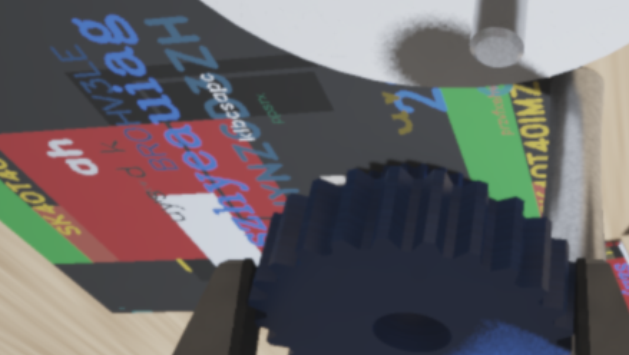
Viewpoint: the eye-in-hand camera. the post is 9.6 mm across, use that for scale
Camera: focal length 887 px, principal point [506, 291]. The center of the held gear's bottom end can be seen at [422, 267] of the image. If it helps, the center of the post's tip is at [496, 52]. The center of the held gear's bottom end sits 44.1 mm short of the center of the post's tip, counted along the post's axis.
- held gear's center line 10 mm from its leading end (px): [413, 325]
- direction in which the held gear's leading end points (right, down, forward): [0.08, -0.84, 0.54]
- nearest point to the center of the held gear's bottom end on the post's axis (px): [475, 273]
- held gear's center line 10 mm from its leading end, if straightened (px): [414, 327]
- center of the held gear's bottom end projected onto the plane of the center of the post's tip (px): [451, 45]
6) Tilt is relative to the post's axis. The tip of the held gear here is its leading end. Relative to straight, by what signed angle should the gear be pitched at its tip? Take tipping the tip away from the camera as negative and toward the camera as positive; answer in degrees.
+4°
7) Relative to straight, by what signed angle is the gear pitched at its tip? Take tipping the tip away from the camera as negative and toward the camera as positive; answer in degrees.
-4°
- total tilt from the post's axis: 4 degrees
